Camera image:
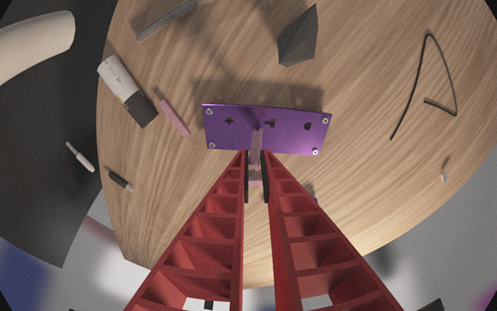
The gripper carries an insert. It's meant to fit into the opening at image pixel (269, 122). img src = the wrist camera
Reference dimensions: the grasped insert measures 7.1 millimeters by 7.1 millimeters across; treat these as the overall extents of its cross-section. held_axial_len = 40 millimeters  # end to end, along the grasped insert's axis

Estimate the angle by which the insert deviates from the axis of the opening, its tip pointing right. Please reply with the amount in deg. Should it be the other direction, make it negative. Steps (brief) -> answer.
Tip at (257, 131)
30 mm back along its center line: (254, 156)
If it were straight, that would be at (257, 156)
The difference has a component of 3.0 px left
At about 1.52 px/mm, that's 3.0 / 1.52 = 2.0 mm
Its tail end leans asin(2.0 / 30) = 4° that way, so its tip points right
So: 4
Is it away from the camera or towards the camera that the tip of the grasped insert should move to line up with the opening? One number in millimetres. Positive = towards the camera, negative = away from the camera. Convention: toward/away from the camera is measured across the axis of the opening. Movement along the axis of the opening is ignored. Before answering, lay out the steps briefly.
Tip at (257, 131), opening at (269, 122)
Gap along the axis ≈ 2.2 mm
Pushed straight in, it lands at (257, 130)
Its miss has a component of 7.2 px away from the camera
Scale that way ≈ 1.09 px/mm
Offset = 7.2 / 1.09 = 6.6 mm
So: 6.6
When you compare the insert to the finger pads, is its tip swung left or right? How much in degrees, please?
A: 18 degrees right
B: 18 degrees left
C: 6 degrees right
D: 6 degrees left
C
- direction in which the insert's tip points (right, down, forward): [0.11, -0.63, 0.77]
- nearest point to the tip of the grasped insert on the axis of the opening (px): (269, 124)
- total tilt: 4 degrees
